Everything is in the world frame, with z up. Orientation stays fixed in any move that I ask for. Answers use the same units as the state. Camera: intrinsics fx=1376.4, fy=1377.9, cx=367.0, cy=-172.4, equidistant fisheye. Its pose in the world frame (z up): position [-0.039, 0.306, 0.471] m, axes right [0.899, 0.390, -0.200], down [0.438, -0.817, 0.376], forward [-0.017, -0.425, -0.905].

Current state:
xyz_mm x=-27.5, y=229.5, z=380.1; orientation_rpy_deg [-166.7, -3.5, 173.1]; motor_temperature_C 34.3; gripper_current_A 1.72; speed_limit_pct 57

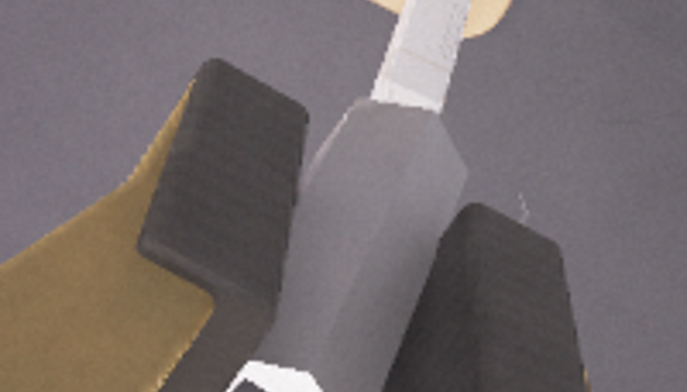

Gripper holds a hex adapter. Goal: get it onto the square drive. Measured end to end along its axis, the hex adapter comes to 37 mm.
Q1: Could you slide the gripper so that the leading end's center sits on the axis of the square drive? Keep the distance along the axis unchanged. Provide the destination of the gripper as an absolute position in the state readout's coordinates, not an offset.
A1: x=-28.0, y=228.3, z=380.1
